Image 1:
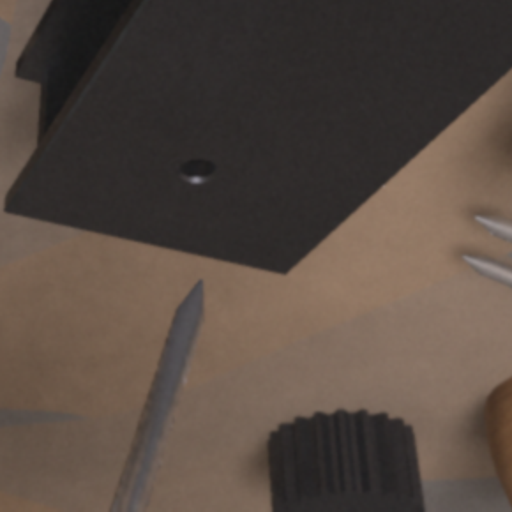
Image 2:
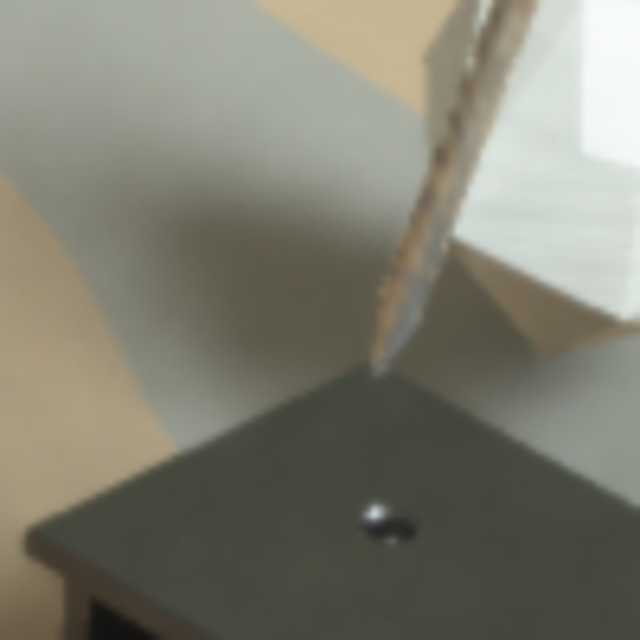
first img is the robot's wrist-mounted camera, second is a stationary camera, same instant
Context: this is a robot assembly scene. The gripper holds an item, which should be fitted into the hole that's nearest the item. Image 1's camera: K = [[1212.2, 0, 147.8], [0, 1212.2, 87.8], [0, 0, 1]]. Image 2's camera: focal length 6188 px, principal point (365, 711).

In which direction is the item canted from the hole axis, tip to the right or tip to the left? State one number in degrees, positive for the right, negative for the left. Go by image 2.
-14
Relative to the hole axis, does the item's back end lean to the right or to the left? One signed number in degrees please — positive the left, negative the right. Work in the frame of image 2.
-14
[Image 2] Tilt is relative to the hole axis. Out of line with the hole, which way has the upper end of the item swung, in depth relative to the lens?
Away from the lens
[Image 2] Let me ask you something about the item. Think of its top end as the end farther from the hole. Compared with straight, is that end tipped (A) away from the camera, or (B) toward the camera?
A
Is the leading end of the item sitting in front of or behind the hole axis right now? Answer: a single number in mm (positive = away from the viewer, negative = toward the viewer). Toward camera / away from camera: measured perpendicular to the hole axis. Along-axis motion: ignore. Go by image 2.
0.6
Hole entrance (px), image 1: (197, 171)
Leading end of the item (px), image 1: (201, 280)
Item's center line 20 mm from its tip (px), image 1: (158, 414)
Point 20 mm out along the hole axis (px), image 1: (202, 309)
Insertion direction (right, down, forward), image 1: [0.00, -0.79, 0.61]
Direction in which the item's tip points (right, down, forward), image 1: [0.27, -0.64, 0.71]
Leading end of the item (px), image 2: (374, 375)
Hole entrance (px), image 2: (389, 525)
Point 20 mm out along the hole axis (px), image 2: (409, 328)
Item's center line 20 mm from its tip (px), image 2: (454, 164)
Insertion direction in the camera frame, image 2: [-0.09, 0.82, 0.56]
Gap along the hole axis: 14.6 mm
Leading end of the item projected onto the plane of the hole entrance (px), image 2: (360, 519)
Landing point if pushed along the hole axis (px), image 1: (198, 182)
